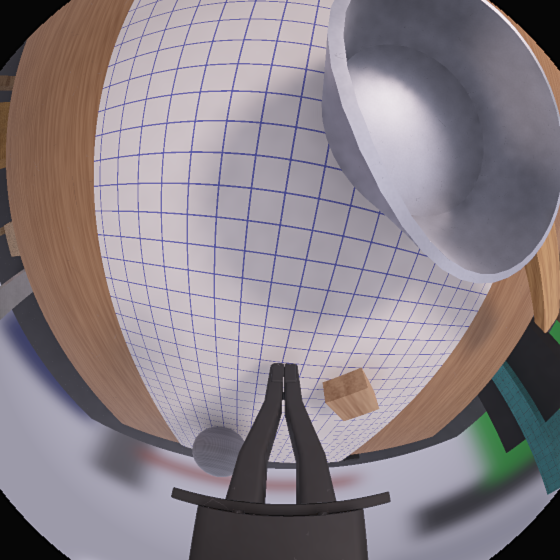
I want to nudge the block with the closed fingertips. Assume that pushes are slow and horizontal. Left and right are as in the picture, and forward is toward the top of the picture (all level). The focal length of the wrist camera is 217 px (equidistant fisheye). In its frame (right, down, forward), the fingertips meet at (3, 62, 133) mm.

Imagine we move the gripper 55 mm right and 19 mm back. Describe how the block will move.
It slides, and turns clockwise by about 25° (seen from above).
